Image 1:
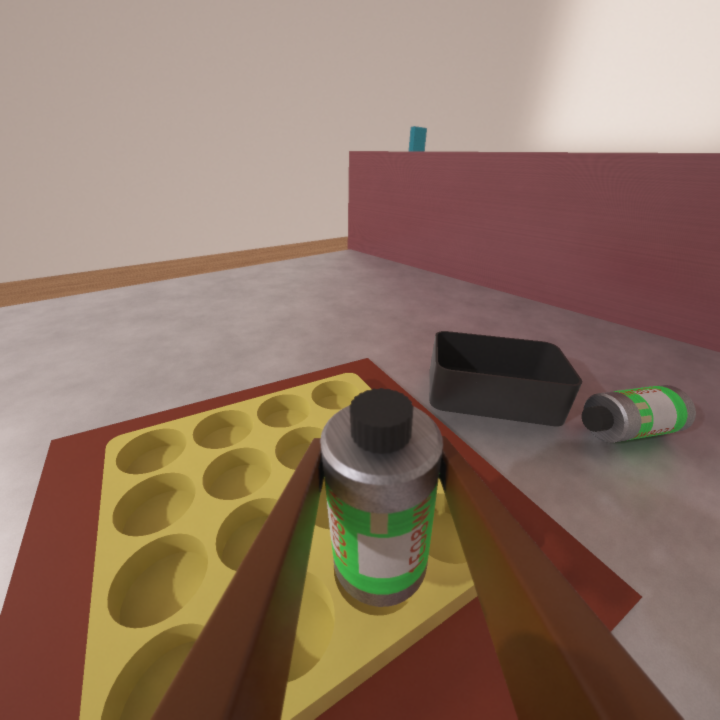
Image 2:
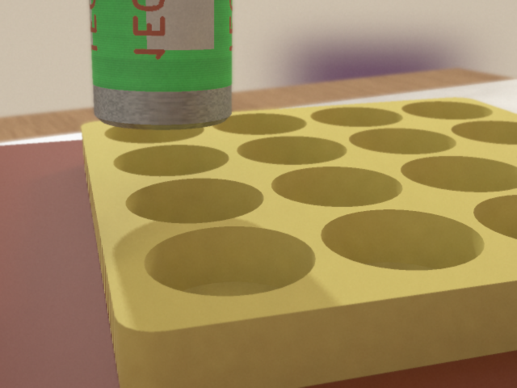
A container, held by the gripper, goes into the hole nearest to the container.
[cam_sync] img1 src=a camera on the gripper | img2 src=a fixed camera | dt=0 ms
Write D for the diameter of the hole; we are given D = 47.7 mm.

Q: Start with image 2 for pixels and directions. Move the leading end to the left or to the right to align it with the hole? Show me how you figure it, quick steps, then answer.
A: Leading end at (163, 118), hole at (195, 198)
Gap along the axis ≈ 27.9 mm
Pushed straight in, it lands at (167, 196)
Its miss has a component of 27.3 px to the left
Scale that way ≈ 2.88 px/mm
Offset = 27.3 / 2.88 = 9.5 mm
So: Right
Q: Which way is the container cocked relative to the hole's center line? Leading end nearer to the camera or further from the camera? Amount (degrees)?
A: Nearer, 3 deg
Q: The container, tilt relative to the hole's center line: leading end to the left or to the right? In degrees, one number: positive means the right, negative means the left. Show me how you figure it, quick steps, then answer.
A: Leading end at (163, 118)
30 mm back along its center line: (162, 27)
If it were straight, that would be at (159, 28)
The difference has a component of 3.0 px to the right
At about 3.09 px/mm, that's 3.0 / 3.09 = 1.0 mm
Its tail end leans asin(1.0 / 30) = 2° that way, so its leading end points to the left
So: -2
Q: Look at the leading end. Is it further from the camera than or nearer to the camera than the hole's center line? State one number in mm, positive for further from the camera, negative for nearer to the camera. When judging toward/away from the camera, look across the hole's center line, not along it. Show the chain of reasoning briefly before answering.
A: Image 2: leading end at (163, 118), hole at (195, 198)
Image 1: leading end at (380, 556), hole at (376, 566)
Let g be the gap along the axis, d the offset away from image 2's camera, and s the offset to the right in image 2
s ≈ -9.5 mm
In image 2 it looks 27.5 mm out along the axis: 0.95 g + 0.32 d + 0.01 s = 27.5
In image 1 it looks 1.4 mm across the axis (right is positive): -0.87 d - 0.49 s = 1.4
Solving: g = 27.8 mm, d = 3.7 mm
So: 3.7
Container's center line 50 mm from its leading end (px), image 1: (380, 487)
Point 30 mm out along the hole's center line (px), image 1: (379, 534)
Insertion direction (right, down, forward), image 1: [-0.03, 0.86, 0.50]
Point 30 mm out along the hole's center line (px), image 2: (191, 113)
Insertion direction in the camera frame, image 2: [0.01, 0.95, 0.31]
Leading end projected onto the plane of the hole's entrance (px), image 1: (376, 586)
